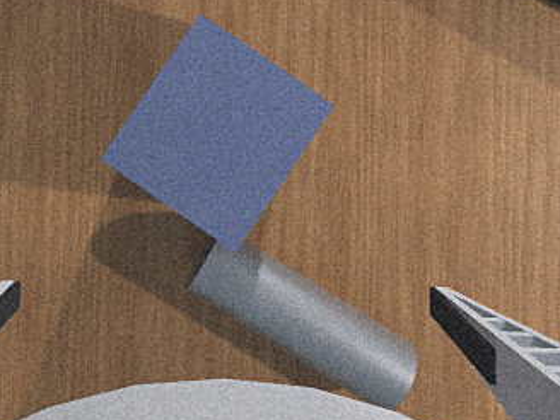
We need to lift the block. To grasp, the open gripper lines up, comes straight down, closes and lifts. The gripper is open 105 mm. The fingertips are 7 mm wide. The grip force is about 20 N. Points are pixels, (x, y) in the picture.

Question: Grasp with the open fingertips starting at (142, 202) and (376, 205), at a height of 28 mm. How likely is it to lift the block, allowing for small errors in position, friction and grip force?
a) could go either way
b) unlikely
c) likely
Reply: b
